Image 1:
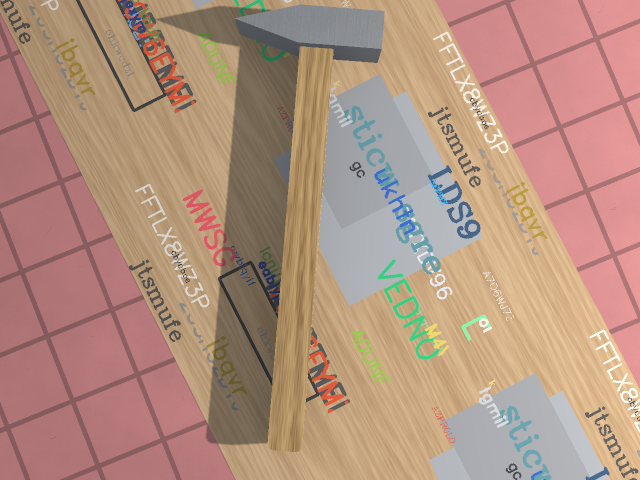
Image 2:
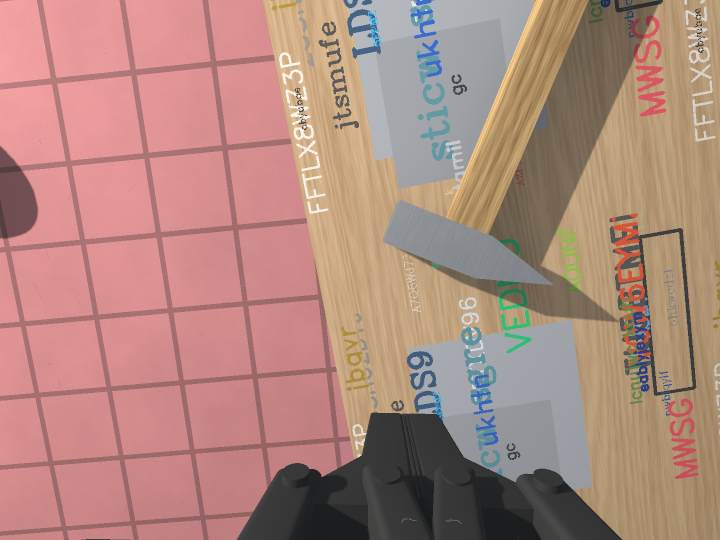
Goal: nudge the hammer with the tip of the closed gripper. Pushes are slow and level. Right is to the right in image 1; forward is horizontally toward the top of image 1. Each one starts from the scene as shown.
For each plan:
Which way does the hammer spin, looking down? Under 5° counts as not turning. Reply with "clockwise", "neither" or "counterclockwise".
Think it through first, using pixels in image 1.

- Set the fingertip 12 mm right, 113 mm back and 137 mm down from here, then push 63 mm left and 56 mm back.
Center of mass: (319, 66)
Path: (382, 134) to (283, 221)
Looking along the push, its line passes 58 mm left of the center of mass.
Pushing on the left turns it clockwise.
Answer: clockwise

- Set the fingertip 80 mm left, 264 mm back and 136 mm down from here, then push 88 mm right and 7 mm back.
Center of mass: (319, 66)
Path: (236, 373) to (377, 384)
Looking along the push, its line passes 197 mm right of the center of mass.
Pushing on the right turns it counterclockwise.
Answer: counterclockwise

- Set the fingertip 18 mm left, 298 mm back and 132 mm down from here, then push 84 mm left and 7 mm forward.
Center of mass: (319, 66)
Path: (334, 431) to (198, 420)
Looking along the push, its line passes 226 mm left of the center of mass.
Pushing on the left turns it clockwise.
Answer: clockwise
